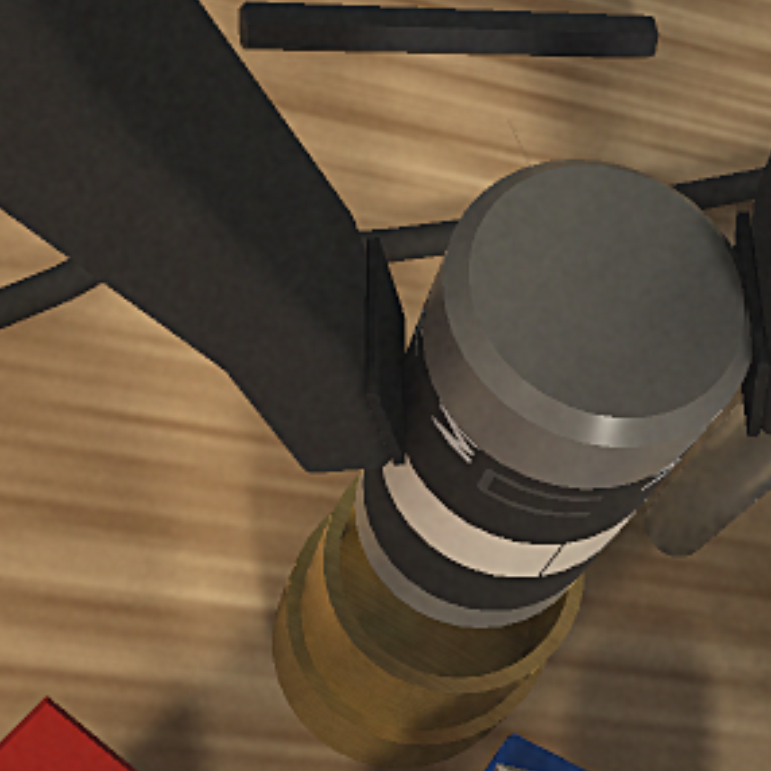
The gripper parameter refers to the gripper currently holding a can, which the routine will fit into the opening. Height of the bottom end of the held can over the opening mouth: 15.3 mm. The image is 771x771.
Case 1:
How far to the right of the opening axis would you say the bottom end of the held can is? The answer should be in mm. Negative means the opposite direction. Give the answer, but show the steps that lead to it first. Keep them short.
Bottom at (474, 514), opening at (458, 560)
Gap along the axis ≈ 15.3 mm
Pushed straight in, it lands at (448, 552)
Its miss has a component of 10.2 px to the left
Scale that way ≈ 7.22 px/mm
Offset = 10.2 / 7.22 = 1.4 mm
Answer: -1.4
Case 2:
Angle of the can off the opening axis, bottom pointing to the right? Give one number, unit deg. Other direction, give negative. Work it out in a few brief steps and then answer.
Bottom at (474, 514)
50 mm back along its center line: (576, 343)
If it were straight, that would be at (591, 343)
The difference has a component of 14.5 px to the left
At about 9.64 px/mm, that's 14.5 / 9.64 = 1.5 mm
Its rear end leans asin(1.5 / 50) = 2° that way, so its bottom points to the right
Answer: 2
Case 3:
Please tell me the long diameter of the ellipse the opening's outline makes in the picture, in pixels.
233
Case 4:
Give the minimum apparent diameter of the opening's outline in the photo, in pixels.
221
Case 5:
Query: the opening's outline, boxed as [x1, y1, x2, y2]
[339, 452, 569, 676]
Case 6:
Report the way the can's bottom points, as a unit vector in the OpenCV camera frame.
[-0.33, 0.47, 0.82]
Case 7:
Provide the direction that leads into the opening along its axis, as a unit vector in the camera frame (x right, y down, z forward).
[-0.36, 0.47, 0.81]
